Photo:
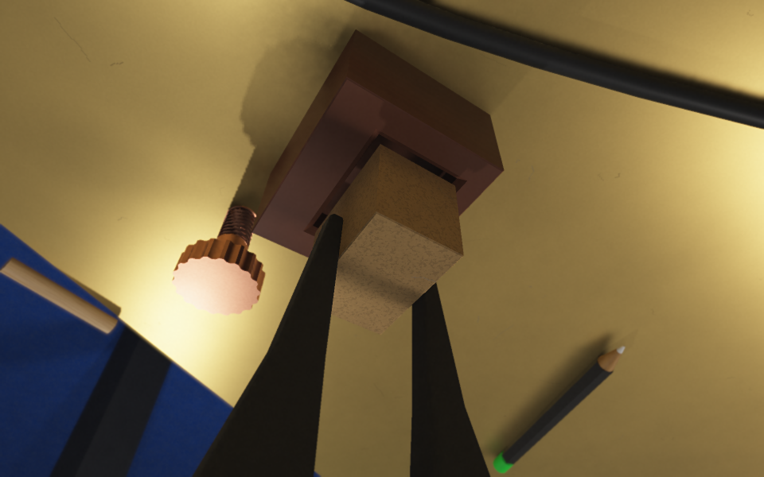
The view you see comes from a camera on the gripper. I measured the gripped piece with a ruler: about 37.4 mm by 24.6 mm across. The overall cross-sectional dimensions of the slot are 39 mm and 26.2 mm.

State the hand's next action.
It's lined up and straight, so slide it straight in.

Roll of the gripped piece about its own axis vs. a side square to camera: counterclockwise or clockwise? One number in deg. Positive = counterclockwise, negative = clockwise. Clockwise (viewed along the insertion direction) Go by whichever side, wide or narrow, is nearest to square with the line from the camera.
-30

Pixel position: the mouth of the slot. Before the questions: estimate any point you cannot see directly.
(381, 207)

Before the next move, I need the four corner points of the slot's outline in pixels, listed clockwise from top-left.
(378, 138), (457, 182), (383, 263), (311, 229)

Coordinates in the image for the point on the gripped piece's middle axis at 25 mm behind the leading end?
(379, 270)

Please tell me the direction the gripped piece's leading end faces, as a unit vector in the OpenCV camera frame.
[0.03, -0.67, 0.74]

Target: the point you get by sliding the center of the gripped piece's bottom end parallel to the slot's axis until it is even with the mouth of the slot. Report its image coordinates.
(382, 206)

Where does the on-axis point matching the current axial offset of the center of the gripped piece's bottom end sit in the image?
(381, 210)

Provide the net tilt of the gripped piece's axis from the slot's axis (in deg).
0°
